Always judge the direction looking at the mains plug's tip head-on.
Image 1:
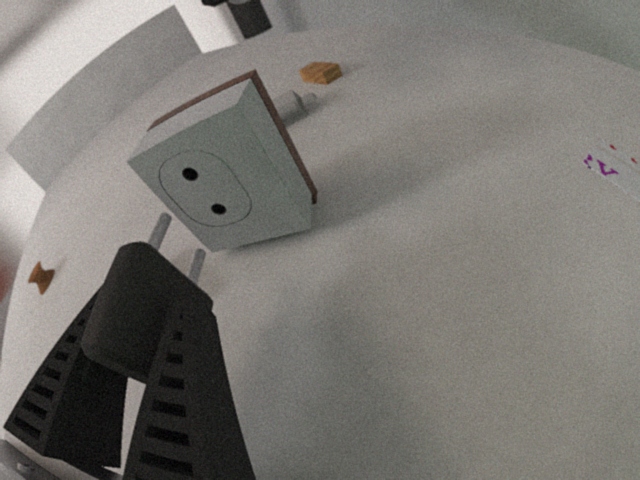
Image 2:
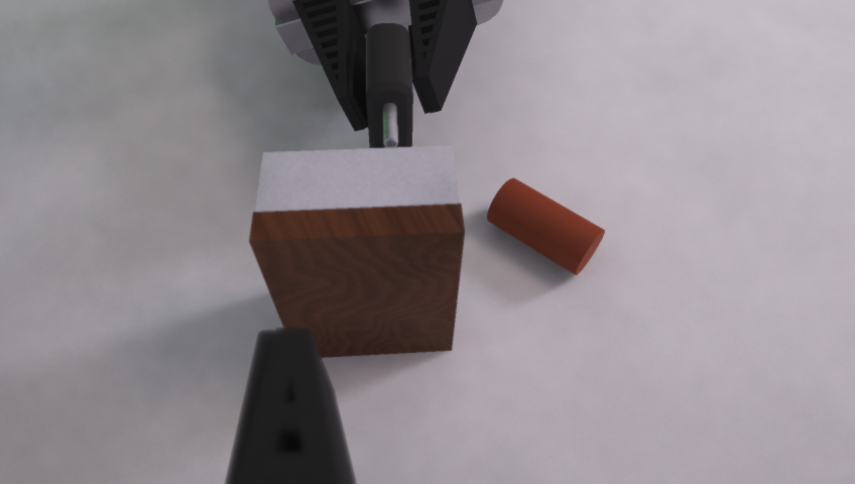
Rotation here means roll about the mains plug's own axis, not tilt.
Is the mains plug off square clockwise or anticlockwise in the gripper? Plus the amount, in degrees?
Clockwise, 17 deg
